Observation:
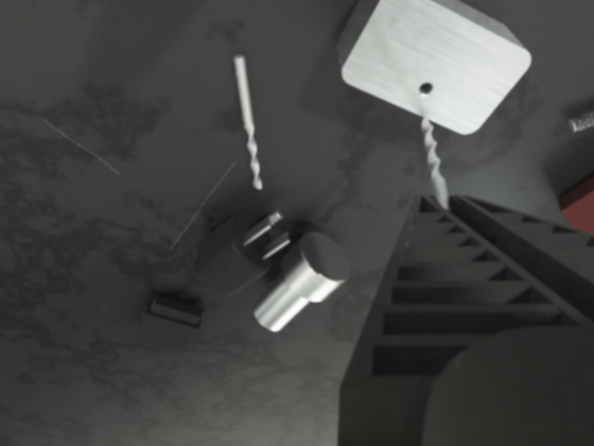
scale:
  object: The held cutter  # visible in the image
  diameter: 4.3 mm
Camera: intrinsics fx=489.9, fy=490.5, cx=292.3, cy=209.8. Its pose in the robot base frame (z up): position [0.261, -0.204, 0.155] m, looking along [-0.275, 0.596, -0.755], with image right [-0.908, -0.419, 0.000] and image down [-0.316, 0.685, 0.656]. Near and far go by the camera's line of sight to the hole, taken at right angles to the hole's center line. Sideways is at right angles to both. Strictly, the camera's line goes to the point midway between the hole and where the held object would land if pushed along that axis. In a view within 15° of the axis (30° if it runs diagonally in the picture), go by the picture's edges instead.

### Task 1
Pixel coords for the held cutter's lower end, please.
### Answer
(426, 122)
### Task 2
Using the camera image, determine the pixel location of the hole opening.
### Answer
(426, 89)
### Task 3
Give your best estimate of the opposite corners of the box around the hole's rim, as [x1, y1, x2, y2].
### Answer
[419, 83, 432, 94]
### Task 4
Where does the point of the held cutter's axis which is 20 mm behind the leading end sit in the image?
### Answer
(432, 152)
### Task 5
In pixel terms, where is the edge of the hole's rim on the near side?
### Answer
(424, 84)
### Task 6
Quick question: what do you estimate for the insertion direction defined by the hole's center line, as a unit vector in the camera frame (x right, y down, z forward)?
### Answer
[0.00, -0.66, 0.75]
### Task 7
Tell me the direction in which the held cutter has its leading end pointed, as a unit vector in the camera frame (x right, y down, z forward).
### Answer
[0.10, -0.66, 0.75]
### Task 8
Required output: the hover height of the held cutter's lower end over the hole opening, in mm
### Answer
2.1
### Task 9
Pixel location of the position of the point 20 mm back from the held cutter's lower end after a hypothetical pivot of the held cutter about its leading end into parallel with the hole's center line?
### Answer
(438, 152)
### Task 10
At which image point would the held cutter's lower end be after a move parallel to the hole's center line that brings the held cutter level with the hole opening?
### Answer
(425, 119)
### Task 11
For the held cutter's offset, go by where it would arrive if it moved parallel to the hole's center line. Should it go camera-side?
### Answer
Yes.
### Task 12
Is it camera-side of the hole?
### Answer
No.
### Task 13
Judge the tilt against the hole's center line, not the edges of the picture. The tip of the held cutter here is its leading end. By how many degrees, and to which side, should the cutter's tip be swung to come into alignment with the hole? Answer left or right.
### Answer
5 degrees, left
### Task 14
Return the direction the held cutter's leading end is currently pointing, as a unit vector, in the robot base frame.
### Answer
[-0.09, -0.05, -0.99]
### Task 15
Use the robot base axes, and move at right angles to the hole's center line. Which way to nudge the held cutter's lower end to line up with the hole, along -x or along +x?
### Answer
+x
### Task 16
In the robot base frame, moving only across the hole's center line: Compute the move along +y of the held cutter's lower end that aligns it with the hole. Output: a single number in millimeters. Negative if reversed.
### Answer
-10.5
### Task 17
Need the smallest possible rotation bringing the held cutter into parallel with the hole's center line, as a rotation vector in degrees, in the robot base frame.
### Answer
[3, -5, 0]
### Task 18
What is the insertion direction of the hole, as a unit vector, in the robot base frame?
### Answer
[0.00, 0.00, -1.00]
